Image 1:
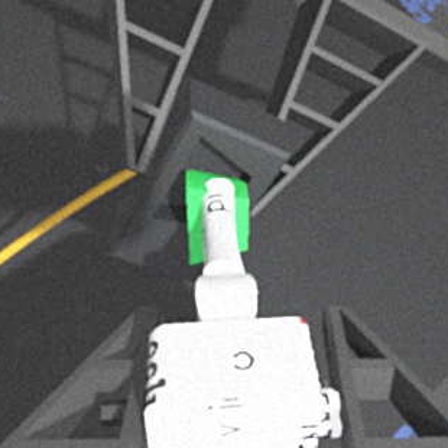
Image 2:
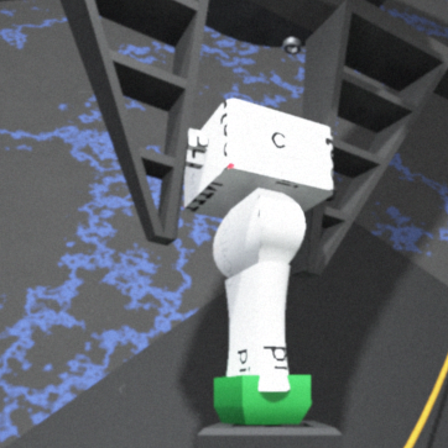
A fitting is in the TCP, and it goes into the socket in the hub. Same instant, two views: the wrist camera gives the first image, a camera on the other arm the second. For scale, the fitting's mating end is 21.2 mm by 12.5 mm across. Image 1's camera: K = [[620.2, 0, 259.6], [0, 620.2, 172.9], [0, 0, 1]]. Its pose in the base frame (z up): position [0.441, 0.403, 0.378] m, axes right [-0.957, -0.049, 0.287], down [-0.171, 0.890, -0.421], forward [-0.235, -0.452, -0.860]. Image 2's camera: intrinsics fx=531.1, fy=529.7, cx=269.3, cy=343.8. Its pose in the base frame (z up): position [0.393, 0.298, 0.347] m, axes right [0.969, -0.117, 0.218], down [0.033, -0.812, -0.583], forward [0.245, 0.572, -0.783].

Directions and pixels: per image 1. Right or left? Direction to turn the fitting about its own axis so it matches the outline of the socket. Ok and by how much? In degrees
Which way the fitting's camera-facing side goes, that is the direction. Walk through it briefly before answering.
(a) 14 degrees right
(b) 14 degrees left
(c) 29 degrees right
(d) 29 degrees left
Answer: Across its tip, its midline runs from [194, 200] to [238, 199]
Matched to the socket, that would run from [196, 192] to [235, 207]
So it's rolled about 29° left
Final answer: c
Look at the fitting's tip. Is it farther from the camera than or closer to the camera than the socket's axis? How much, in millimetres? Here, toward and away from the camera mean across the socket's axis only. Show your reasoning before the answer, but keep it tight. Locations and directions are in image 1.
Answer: Image 1: tip at [216, 199], socket at [205, 191]
Image 2: tip at [255, 423], socket at [271, 424]
Let g be the gap along the axis, d the offset away from image 1's camera, and s the offset to the right in image 1
s ≈ 2.2 mm
In image 1 it looks 2.1 mm out along the axis: 0.59 g + 0.8 d - 0.01 s = 2.1
In image 2 it looks 0.3 mm out along the axis: 1.0 g + 0.03 d - 0.02 s = 0.3
Solving: g = 0.3 mm, d = 2.5 mm
Final answer: 2.5 mm farther
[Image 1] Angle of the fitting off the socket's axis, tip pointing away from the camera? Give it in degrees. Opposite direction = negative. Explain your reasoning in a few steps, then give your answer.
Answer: If it were straight, the fitting would be seen about 37° from end-on
It's seen about 38° from end-on
Its back end leans 38 - 37 = 1° farther from the camera, so its tip points closer to the camera
Final answer: -1
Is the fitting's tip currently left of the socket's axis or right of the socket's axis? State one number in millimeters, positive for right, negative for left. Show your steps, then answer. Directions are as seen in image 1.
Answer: Tip at [216, 199], socket at [205, 191]
Gap along the axis ≈ 0.2 mm
Pushed straight in, it lands at [216, 199]
Its miss has a component of 10.0 px right
Scale that way ≈ 4.52 px/mm
Offset = 10.0 / 4.52 = 2.2 mm
Final answer: 2.2
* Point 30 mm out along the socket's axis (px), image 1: [210, 289]
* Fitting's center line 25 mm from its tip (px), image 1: [222, 280]
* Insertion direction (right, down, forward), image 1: [-0.10, -0.57, 0.81]
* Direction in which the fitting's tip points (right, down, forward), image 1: [-0.10, -0.58, 0.81]
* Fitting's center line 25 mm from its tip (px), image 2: [255, 300]
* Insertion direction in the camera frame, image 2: [0.00, 0.99, -0.11]
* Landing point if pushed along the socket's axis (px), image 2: [255, 424]
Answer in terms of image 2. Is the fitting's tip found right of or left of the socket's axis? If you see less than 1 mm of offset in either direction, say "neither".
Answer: Left
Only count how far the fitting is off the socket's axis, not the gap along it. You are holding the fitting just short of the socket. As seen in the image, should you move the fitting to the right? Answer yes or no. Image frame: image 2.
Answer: Yes
